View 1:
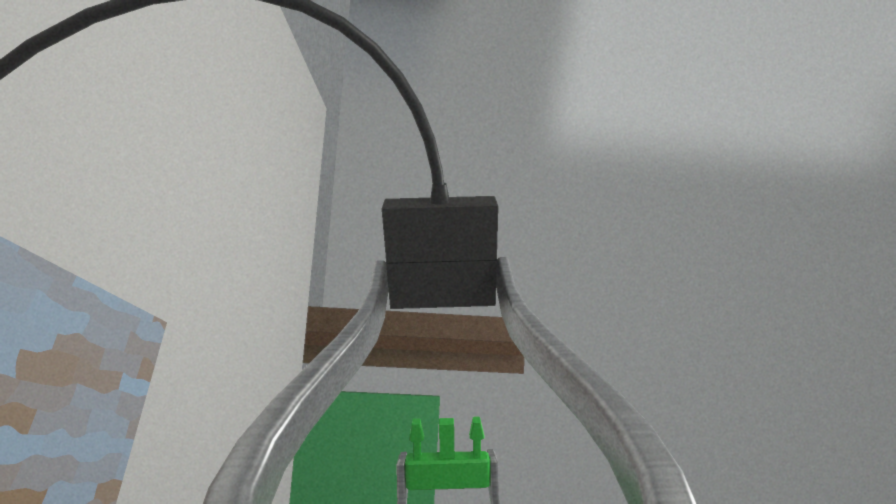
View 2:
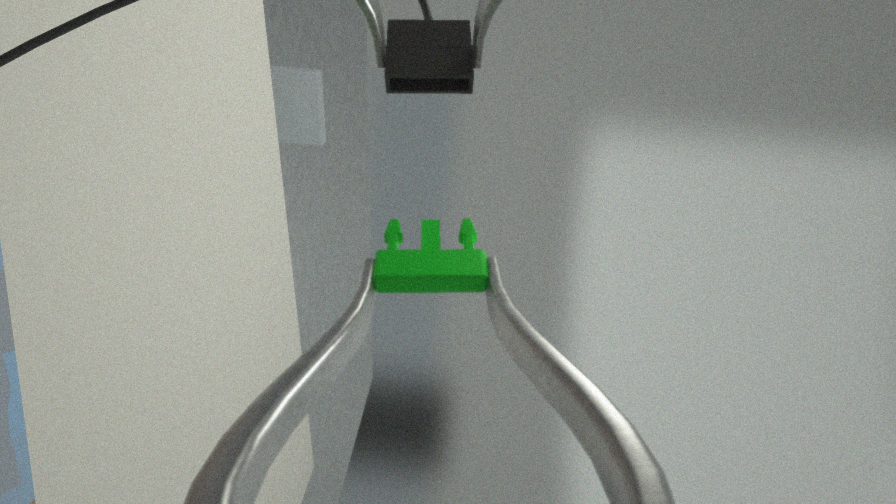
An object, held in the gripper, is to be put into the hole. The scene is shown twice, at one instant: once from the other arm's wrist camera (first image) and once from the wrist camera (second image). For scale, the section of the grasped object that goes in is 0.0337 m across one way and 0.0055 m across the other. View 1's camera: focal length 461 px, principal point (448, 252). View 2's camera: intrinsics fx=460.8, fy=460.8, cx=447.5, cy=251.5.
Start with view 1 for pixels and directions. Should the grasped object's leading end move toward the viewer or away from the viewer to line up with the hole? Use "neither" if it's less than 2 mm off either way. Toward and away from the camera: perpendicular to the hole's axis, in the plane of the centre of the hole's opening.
toward
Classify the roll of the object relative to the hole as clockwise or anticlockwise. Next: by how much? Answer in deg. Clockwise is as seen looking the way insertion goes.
0°
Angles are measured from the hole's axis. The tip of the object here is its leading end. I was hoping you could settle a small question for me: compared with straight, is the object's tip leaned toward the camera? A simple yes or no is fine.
No
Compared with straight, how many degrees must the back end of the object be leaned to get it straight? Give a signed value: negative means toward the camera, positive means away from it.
+16°
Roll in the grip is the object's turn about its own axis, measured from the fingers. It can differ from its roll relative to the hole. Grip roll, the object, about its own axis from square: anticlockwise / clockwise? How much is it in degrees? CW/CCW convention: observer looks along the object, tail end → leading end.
0°
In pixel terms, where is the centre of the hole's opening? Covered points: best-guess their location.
(442, 300)
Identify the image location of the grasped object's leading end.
(446, 420)
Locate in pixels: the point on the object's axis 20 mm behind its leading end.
(447, 461)
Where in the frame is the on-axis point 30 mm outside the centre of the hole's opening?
(444, 365)
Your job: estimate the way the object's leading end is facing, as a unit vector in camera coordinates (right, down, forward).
[-0.02, -0.99, -0.15]
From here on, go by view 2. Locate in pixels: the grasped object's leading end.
(430, 224)
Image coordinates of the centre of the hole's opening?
(429, 84)
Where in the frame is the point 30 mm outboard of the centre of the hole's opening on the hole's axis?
(429, 136)
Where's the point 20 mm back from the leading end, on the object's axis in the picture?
(430, 262)
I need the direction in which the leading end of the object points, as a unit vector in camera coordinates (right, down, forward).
[-0.03, -0.69, 0.72]
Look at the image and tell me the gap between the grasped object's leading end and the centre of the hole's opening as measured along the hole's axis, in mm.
66.8 mm
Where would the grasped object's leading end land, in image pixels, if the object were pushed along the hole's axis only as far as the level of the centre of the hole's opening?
(429, 99)
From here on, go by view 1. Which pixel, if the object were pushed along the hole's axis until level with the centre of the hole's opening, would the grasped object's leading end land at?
(442, 289)
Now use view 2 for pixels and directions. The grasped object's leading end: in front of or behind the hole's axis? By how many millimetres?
behind, 7.9 mm
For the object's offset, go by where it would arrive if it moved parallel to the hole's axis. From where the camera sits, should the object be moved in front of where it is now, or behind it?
in front
